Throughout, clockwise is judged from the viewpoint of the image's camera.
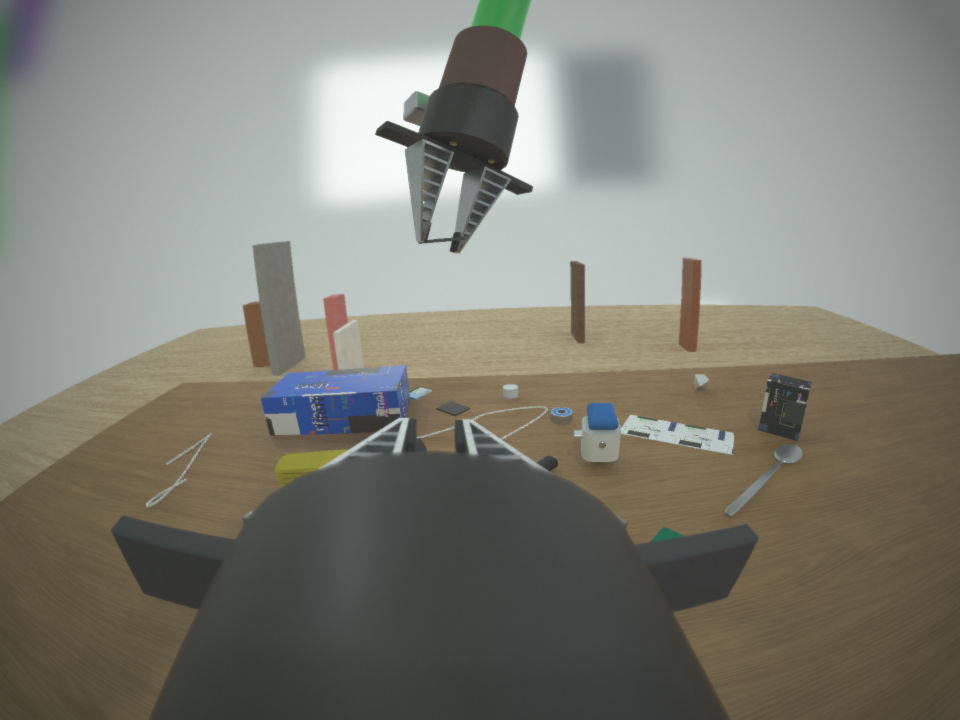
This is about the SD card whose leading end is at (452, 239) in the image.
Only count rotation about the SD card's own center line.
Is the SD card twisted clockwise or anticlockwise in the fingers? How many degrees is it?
Anticlockwise, 20.1°
